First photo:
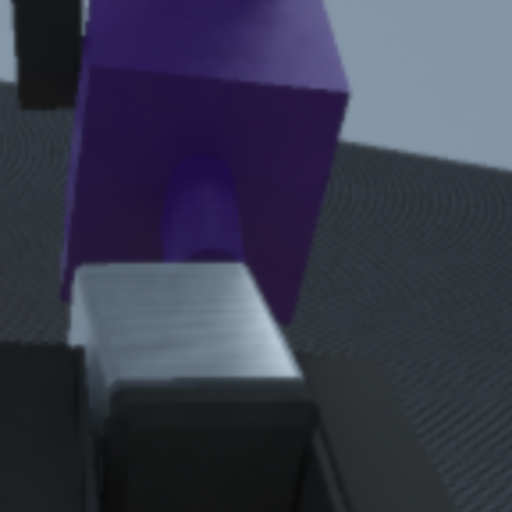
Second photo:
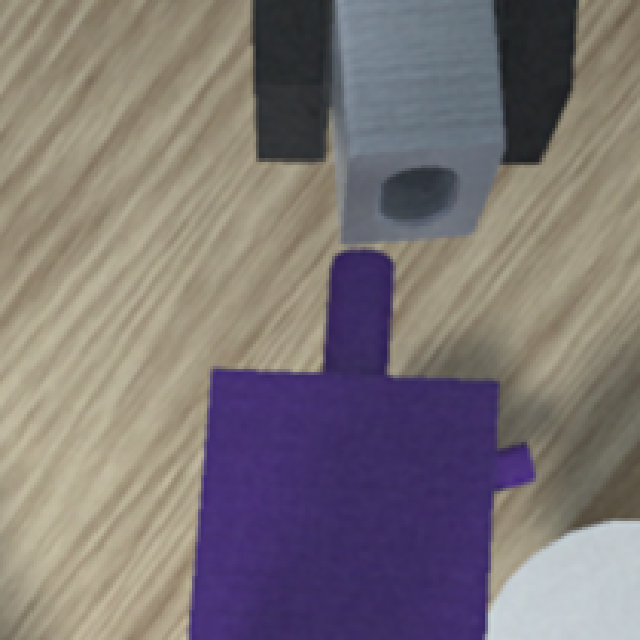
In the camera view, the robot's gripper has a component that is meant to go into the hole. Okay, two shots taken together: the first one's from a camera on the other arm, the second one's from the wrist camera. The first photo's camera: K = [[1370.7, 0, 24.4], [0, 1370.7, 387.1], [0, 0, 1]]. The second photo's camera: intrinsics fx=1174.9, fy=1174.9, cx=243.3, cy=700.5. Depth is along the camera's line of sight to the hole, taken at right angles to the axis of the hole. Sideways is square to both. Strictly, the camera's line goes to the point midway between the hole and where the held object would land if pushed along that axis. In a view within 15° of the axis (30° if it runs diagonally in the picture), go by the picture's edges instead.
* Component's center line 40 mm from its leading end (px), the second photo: [337, 634]
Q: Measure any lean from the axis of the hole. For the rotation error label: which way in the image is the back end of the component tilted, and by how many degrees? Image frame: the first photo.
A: Right, 10°
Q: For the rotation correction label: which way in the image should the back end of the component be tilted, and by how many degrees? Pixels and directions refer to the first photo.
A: Left, 10°
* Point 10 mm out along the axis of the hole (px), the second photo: [423, 286]
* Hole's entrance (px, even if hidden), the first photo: [152, 363]
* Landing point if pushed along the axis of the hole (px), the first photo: [226, 344]
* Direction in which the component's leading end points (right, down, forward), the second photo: [0.08, -0.98, 0.16]
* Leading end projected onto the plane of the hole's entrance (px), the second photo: [355, 194]
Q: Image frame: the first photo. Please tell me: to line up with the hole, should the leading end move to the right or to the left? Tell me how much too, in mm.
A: Left, 7.1 mm
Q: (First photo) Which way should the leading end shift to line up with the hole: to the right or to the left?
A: Left
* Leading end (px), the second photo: [362, 275]
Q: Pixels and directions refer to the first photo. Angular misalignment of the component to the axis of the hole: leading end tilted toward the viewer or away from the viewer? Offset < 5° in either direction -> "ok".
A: ok
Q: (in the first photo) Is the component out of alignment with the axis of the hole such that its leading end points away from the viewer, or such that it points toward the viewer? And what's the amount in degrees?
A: Away, 2°
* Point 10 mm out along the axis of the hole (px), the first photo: [134, 311]
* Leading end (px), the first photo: [206, 297]
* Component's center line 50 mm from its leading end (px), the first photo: [184, 75]
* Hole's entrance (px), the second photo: [416, 198]
